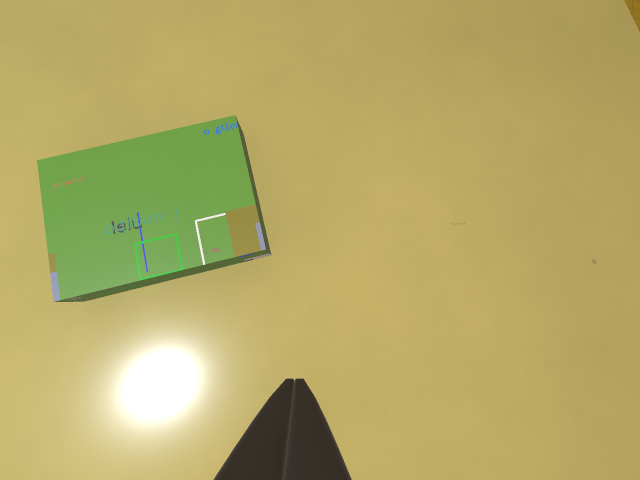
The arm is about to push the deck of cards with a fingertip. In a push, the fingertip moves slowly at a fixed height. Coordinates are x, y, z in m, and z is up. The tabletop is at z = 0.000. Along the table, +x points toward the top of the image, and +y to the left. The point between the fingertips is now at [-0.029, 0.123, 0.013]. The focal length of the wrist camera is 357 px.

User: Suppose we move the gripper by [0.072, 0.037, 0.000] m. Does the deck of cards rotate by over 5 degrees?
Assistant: Yes
